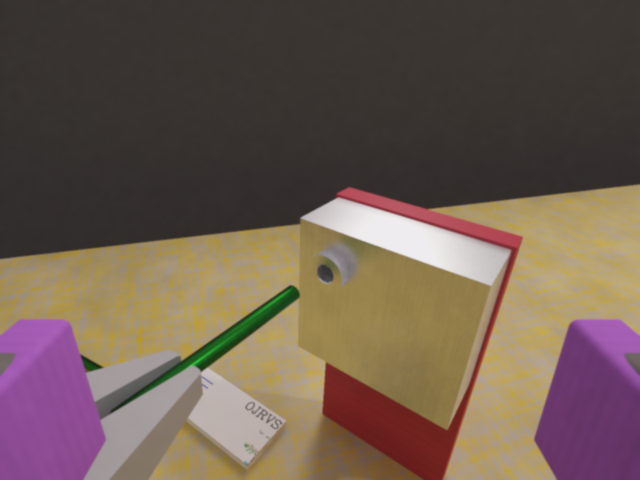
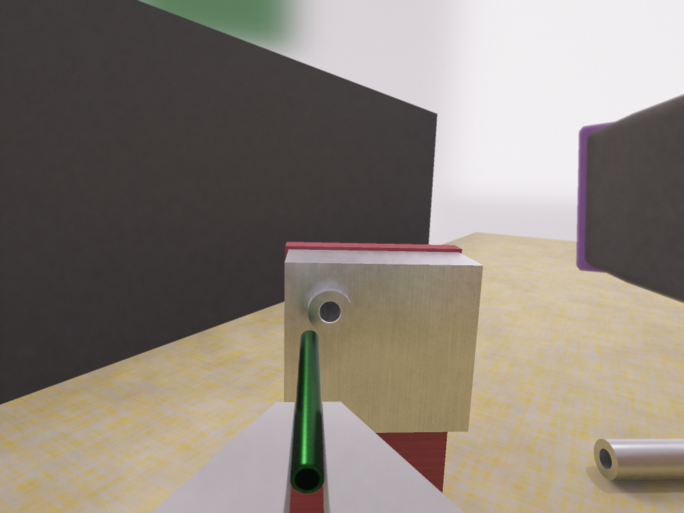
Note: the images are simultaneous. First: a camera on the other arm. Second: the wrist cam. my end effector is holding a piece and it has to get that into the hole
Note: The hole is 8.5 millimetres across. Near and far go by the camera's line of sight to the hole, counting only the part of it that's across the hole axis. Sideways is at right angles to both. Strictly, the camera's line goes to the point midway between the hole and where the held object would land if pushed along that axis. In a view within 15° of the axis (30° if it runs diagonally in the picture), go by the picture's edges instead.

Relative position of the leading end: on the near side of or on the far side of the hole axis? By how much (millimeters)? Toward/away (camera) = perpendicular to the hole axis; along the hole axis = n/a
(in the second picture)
6.4 mm to the far side
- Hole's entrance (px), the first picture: (324, 274)
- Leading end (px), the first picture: (293, 292)
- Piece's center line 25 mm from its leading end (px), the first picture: (252, 322)
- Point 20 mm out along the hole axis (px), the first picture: (295, 296)
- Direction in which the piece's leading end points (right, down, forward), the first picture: [0.58, -0.36, 0.73]
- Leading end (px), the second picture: (309, 338)
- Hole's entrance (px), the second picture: (330, 312)
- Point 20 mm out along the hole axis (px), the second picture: (332, 329)
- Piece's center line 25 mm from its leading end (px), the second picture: (309, 367)
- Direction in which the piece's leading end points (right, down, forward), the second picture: [-0.07, -0.18, 0.98]
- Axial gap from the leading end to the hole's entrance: 11.0 mm
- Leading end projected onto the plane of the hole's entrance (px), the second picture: (309, 328)
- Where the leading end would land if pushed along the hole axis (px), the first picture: (309, 280)

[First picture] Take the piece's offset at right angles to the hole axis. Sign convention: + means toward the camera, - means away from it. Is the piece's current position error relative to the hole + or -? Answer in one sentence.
The error is -.

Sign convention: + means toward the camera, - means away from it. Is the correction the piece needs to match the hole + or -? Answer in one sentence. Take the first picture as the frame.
The correction is +.
